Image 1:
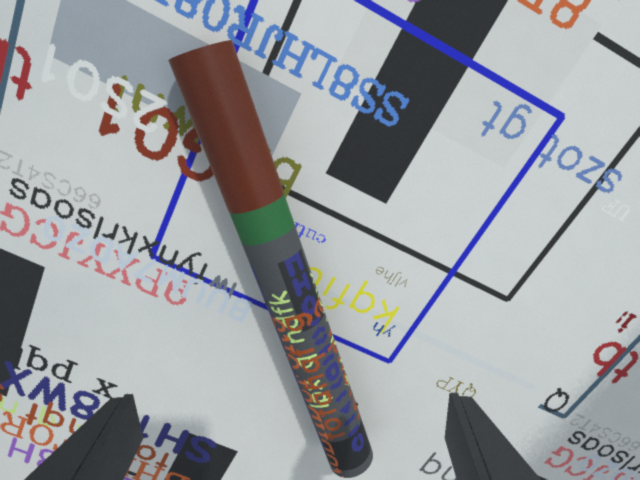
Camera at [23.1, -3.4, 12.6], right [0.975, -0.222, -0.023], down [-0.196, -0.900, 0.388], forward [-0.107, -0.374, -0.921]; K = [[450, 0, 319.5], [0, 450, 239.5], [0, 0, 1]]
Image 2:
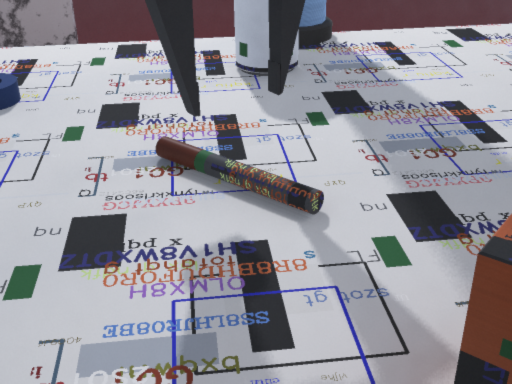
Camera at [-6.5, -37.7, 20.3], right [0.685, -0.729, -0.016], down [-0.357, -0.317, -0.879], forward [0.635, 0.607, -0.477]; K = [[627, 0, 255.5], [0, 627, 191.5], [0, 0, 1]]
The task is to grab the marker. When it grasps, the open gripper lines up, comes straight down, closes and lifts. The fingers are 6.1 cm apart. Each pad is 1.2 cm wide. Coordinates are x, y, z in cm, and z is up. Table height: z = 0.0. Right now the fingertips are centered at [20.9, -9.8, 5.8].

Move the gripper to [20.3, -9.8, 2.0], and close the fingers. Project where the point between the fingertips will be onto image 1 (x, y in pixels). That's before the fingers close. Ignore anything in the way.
[281, 317]

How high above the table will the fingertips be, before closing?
2.0 cm

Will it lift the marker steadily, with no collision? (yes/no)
no
